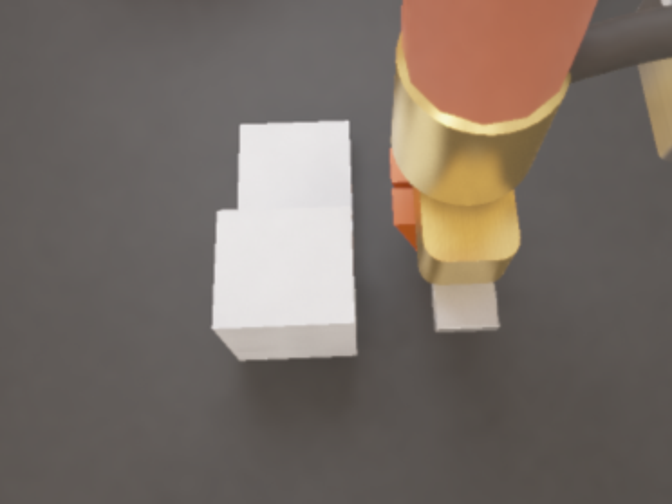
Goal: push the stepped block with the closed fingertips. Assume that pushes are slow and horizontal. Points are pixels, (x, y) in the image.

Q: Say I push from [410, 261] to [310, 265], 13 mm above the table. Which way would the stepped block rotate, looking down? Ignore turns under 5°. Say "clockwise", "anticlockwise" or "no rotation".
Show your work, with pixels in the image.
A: In the image, it goes mostly left.
The center of mass is at [293, 259]. Projected to the push's height, it's at [295, 266].
The push's line passes through the center of mass.
Pushing left, through the center of mass, slides it with almost no turn.
Answer: no rotation
